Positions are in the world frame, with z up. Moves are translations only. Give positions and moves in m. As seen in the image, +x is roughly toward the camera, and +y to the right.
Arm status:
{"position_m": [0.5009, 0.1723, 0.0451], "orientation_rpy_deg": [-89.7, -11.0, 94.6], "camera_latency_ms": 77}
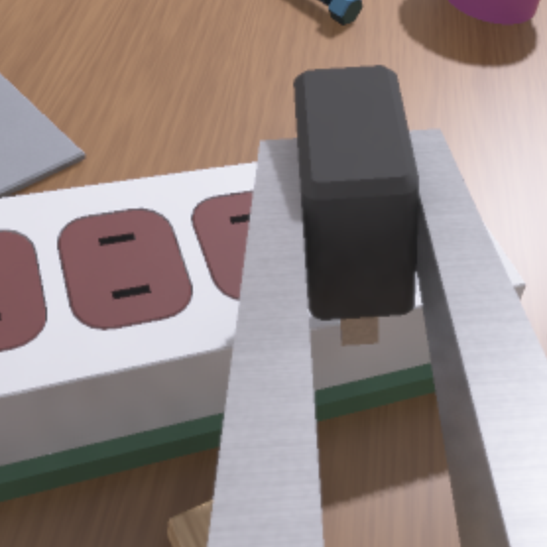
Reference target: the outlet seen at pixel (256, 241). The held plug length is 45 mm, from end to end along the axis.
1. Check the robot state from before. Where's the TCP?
[0.5009, 0.1723, 0.0451]
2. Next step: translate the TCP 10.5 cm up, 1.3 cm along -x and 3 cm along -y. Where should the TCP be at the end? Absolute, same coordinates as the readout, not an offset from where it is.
[0.4879, 0.1423, 0.1501]
